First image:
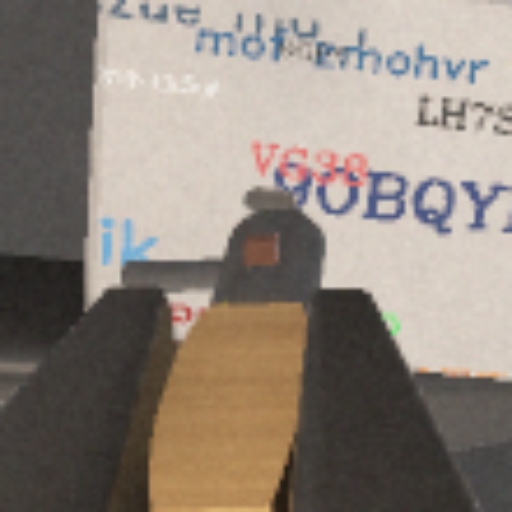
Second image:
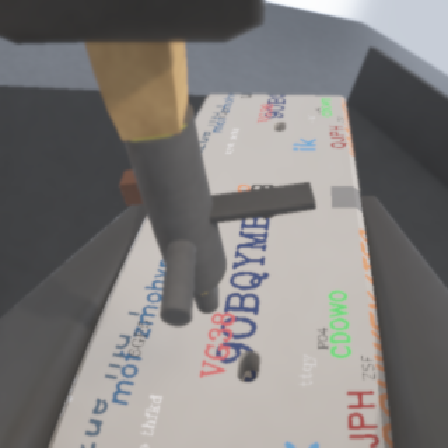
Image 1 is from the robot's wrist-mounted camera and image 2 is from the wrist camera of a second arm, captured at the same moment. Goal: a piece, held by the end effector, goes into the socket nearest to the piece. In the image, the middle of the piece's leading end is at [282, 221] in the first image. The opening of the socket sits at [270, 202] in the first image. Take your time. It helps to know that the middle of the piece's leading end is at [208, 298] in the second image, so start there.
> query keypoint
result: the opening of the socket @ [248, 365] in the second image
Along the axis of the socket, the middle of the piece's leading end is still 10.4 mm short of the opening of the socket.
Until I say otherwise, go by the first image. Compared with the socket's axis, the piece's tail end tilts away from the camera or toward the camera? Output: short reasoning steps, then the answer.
If it were straight, the piece would be seen about 26° from end-on
It's seen about 21° from end-on
Its tail end leans 26 - 21 = 5° toward the camera, so its tip points away from the camera
Answer: toward
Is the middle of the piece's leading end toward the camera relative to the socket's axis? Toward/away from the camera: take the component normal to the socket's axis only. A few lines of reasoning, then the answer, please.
The first image: tip at [282, 221], socket at [270, 202]
The second image: tip at [208, 298], socket at [248, 365]
Let g be the gap along the axis, d the offset away from the first image's camera, and s the offset to the right in the first image
s ≈ 1.2 mm
In the first image it looks 1.3 mm out along the axis: 0.43 g + 0.9 d - 0.01 s = 1.3
In the second image it looks 7.3 mm out along the axis: 0.53 g - 0.26 d + 0.81 s = 7.3
Solving: g = 10.3 mm, d = -3.4 mm
Answer: yes
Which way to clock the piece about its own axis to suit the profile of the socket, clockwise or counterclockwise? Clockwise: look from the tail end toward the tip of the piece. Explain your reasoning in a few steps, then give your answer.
Across its tip, its midline runs from [255, 222] to [309, 220]
Matched to the socket, that would run from [255, 218] to [309, 224]
So it's rolled about 10° counterclockwise
Answer: clockwise
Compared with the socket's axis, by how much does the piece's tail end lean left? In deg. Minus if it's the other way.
+1
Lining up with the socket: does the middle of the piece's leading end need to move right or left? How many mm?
left, 1.2 mm
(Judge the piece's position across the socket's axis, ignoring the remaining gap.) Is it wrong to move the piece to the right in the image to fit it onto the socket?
Yes
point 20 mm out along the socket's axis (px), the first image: [248, 317]
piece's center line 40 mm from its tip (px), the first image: [224, 493]
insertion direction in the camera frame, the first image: [-0.01, -0.29, 0.96]
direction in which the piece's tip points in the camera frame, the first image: [-0.01, -0.21, 0.98]
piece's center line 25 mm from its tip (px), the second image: [144, 60]
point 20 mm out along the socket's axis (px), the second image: [229, 240]
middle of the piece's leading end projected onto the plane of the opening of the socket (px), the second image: [220, 353]
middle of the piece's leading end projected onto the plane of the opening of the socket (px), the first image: [291, 168]
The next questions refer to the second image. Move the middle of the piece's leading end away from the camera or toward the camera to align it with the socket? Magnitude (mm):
toward, 2.3 mm
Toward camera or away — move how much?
2.3 mm toward the camera.
